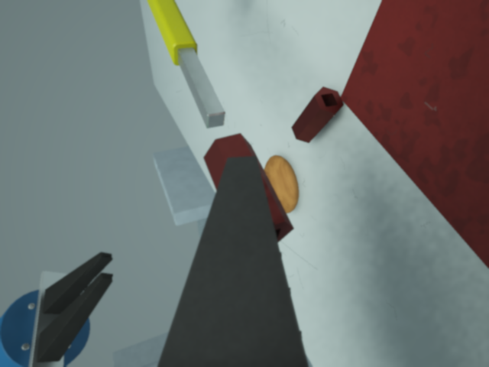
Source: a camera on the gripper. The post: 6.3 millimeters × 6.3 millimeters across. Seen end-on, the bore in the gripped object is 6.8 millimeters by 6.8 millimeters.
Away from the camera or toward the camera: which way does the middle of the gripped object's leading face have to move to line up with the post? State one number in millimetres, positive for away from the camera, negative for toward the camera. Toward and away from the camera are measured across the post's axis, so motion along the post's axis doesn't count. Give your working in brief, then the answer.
Leading end at (227, 150), post at (216, 121)
Gap along the axis ≈ 15.2 mm
Pushed straight on, it lands at (211, 116)
Its miss has a component of 6.3 px toward the camera
Scale that way ≈ 2.13 px/mm
Offset = 6.3 / 2.13 = 3.0 mm
Answer: 3.0

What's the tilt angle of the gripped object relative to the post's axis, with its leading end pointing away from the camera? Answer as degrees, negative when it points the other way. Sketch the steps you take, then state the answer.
If it were straight, the gripped object would be seen about 53° from end-on
It's seen about 53° from end-on
Its rear end leans 53 - 53 = 0°
Answer: 0

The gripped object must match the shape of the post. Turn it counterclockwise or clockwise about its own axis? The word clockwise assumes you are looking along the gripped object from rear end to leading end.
Clockwise

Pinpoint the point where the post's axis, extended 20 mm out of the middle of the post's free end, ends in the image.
(237, 166)

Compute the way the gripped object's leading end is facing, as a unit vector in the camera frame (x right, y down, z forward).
[-0.36, -0.79, 0.50]

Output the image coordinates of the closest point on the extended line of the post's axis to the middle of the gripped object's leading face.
(231, 154)
